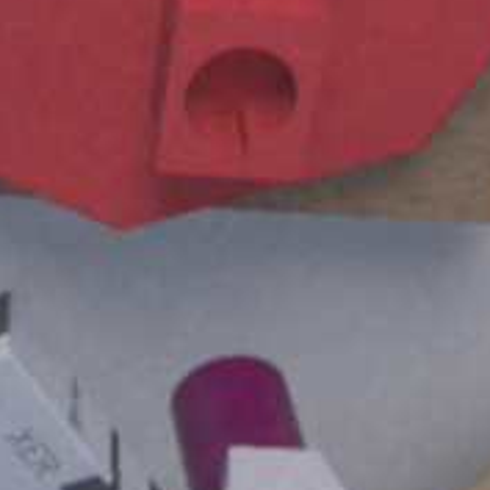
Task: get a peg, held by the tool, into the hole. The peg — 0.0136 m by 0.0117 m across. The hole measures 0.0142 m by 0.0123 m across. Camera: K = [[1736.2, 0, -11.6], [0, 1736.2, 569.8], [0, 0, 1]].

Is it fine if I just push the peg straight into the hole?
Not yet. Tilt the peg's rear end 6° left, pivoting on its tip. Shift the peg 5.5 mm right and 9.1 mm towards the camera. Then push it straight in.
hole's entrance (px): (240, 98)
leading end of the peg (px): (228, 400)
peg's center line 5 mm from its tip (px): (238, 435)
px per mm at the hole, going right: 9.4
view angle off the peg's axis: 44°
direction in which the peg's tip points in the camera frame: [-0.09, -0.74, 0.67]
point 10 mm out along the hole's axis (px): (249, 150)
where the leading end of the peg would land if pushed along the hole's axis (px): (200, 176)
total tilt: 6°
